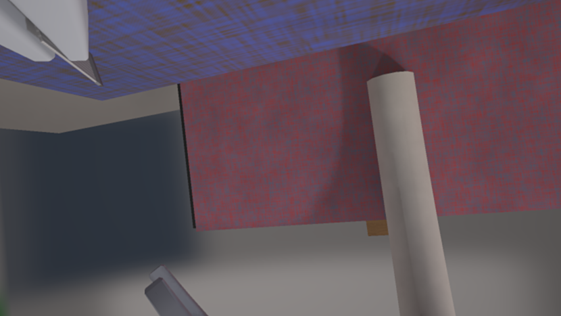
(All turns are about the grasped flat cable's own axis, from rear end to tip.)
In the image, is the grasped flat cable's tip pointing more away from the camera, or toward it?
away
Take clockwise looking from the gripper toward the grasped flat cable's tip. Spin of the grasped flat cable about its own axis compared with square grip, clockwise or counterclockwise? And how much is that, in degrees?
18° counterclockwise
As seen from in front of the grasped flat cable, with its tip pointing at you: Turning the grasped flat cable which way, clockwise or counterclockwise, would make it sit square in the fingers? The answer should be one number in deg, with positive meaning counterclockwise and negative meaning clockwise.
+18
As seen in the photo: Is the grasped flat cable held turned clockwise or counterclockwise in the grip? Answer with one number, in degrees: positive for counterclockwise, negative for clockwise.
+18
